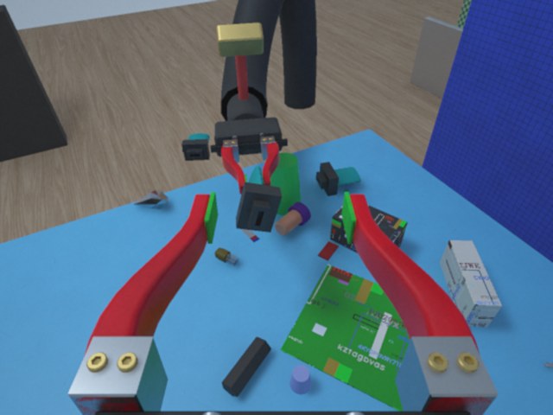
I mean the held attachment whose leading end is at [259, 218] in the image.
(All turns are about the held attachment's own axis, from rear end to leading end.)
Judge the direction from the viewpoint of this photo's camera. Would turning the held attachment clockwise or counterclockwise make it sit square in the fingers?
Counterclockwise
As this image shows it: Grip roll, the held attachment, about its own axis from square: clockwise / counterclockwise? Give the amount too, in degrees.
16.6° clockwise
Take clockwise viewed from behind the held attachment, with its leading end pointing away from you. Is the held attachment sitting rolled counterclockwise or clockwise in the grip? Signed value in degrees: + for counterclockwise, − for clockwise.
16.6
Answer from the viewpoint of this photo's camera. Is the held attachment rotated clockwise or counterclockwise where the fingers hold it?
Clockwise
